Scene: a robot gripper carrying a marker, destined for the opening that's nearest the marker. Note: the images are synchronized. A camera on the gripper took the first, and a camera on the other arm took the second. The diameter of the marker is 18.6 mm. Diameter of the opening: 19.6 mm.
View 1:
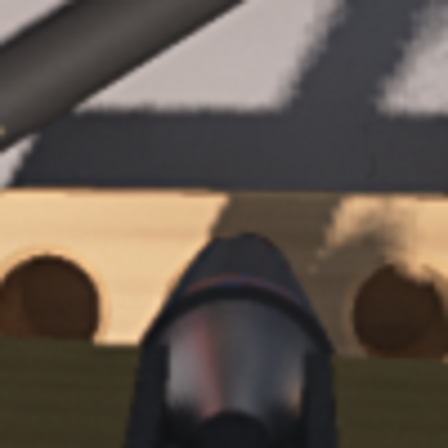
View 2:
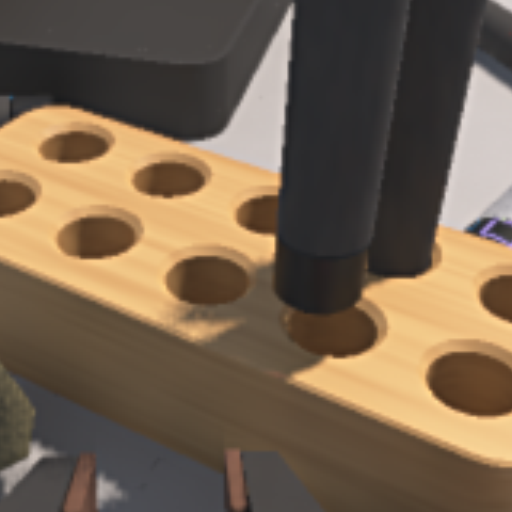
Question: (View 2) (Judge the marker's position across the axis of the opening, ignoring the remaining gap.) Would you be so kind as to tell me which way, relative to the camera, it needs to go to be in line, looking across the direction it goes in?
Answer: Away from the camera
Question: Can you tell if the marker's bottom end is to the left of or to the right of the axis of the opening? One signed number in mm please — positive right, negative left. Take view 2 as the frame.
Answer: -4.2
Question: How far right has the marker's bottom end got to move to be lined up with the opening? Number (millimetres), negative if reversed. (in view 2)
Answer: 4.2
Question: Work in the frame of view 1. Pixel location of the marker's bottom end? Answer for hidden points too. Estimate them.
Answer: (239, 287)
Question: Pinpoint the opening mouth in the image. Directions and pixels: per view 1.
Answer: (226, 315)
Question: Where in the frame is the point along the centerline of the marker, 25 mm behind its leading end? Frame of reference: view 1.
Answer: (239, 300)
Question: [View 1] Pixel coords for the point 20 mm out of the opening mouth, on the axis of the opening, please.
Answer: (224, 327)
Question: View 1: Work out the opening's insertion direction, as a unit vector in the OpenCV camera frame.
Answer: [0.02, 0.16, 0.99]
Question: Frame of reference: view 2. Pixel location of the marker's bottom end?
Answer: (317, 289)
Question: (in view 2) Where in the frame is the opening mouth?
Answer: (333, 321)
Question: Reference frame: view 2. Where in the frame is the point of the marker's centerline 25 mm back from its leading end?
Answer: (329, 183)
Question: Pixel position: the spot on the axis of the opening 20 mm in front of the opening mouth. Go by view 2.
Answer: (343, 245)
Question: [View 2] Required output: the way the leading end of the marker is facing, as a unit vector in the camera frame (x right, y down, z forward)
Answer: [0.00, 0.75, 0.67]
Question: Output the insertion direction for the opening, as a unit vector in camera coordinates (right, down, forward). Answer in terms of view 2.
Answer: [0.00, 0.75, 0.66]
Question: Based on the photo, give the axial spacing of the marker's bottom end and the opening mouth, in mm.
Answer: 11.5 mm
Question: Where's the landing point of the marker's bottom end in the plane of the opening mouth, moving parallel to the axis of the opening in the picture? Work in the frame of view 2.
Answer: (312, 332)
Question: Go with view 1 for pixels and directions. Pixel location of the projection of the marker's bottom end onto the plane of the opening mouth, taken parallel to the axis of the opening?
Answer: (239, 282)
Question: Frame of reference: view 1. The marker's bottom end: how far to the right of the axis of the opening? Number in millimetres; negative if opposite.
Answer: 2.3
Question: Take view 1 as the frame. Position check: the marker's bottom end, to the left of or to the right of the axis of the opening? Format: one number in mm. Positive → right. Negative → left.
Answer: 2.3
